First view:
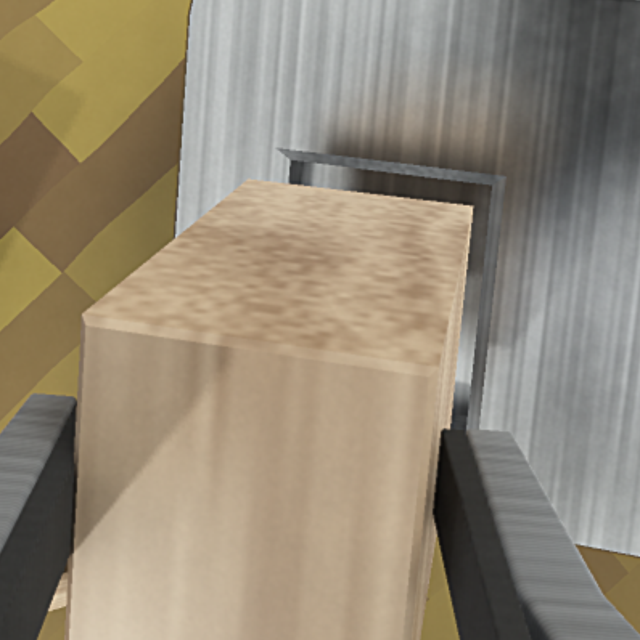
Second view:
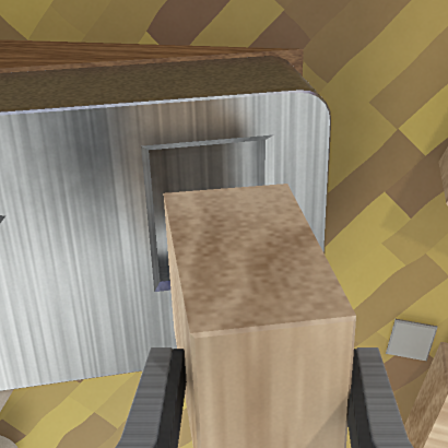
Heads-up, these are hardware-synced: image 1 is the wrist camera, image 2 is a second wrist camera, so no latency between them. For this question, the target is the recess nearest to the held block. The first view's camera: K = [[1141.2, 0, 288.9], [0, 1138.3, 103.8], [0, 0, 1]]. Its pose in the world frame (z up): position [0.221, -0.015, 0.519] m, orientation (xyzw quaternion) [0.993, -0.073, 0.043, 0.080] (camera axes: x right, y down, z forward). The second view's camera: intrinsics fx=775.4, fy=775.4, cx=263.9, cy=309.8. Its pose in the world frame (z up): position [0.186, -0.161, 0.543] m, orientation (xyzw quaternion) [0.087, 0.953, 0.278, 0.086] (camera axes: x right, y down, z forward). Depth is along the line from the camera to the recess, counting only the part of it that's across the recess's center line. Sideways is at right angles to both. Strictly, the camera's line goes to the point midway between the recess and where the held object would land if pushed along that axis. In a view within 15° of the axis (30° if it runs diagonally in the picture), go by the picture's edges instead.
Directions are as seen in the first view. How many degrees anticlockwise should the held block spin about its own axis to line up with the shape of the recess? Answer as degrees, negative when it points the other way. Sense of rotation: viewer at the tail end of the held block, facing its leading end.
0

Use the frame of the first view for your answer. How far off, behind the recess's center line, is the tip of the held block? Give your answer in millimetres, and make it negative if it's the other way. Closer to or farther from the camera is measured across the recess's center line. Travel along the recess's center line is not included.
-2

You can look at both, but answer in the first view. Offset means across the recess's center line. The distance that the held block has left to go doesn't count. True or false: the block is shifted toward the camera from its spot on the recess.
True
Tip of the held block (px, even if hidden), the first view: (346, 331)
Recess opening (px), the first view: (375, 302)
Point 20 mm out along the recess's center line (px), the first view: (349, 344)
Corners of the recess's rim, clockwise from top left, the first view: (287, 162), (491, 187), (464, 443), (267, 408)
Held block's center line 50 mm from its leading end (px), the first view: (264, 504)
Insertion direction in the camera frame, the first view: [0.24, -0.12, 0.96]
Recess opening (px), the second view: (211, 216)
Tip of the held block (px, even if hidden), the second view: (227, 257)
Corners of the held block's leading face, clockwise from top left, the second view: (166, 194), (284, 185), (282, 313), (176, 324)
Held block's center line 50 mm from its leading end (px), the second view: (264, 376)
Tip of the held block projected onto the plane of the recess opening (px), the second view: (214, 222)
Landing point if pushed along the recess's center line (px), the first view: (372, 289)

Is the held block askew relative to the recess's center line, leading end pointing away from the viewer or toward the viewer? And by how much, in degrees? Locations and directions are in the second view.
Away, 1°

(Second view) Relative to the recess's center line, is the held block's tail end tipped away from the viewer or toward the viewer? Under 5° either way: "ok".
ok
